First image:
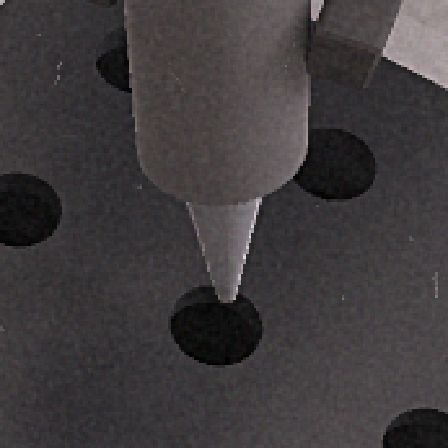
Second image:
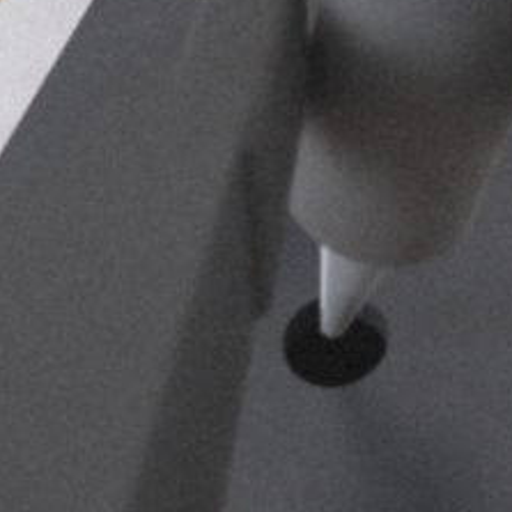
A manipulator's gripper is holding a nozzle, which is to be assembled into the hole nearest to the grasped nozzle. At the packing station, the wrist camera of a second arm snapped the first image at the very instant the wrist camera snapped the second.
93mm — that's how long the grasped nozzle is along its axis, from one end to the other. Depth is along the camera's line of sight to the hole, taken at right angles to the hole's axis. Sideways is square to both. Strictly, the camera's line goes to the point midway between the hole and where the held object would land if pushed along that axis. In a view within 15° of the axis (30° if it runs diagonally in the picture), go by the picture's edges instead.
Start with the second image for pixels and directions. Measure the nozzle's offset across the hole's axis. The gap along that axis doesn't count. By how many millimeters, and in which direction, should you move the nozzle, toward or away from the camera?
1.8 mm away from the camera
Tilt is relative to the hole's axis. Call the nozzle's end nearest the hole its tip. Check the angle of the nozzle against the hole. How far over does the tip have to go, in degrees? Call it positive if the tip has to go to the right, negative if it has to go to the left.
+13°
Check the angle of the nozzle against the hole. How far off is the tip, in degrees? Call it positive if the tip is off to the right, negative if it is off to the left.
-13°
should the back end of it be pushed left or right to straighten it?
left
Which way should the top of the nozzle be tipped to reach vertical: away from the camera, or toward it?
away
